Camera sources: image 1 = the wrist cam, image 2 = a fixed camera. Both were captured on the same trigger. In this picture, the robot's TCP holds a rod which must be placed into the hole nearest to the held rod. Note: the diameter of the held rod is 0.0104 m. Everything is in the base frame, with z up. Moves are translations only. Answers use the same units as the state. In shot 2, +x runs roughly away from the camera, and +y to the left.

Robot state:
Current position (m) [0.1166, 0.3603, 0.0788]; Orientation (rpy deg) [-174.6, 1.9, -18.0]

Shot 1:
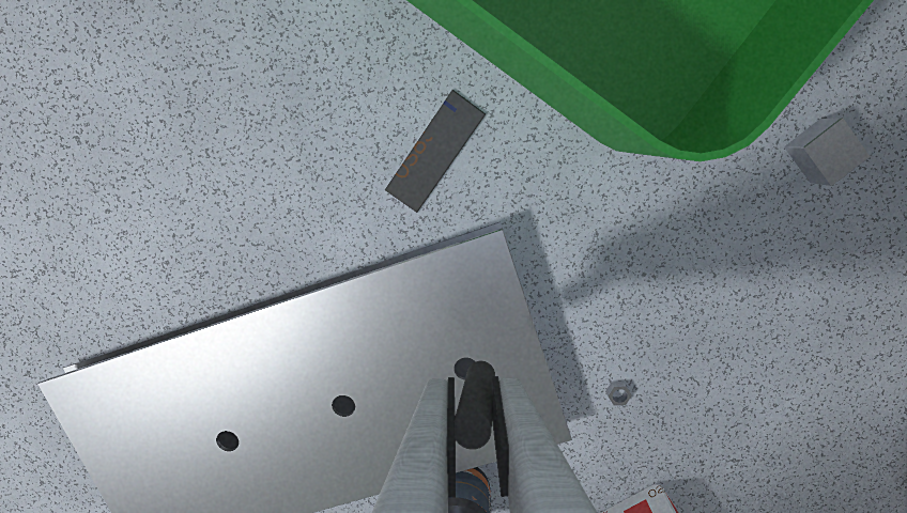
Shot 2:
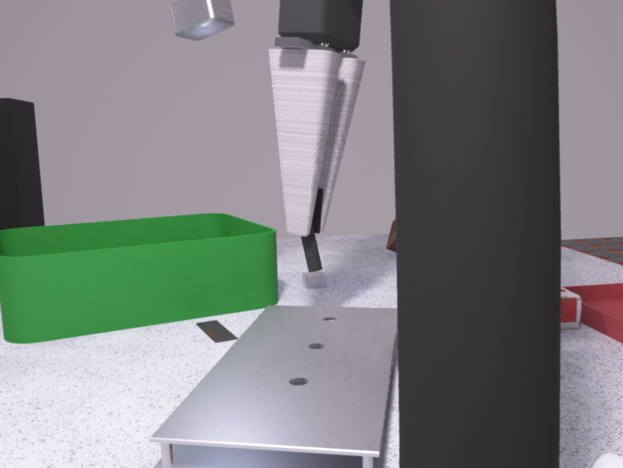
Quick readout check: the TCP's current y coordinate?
0.3603 m
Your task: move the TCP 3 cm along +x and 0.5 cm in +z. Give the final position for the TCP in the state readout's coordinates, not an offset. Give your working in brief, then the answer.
Now at [0.1166, 0.3603, 0.0788]
Move by [0.0300, 0.0000, 0.0050]
x: 0.1166 + 0.0300 = 0.1466
y: 0.3603 + 0.0000 = 0.3603
z: 0.0788 + 0.0050 = 0.0838
Answer: [0.1466, 0.3603, 0.0838]
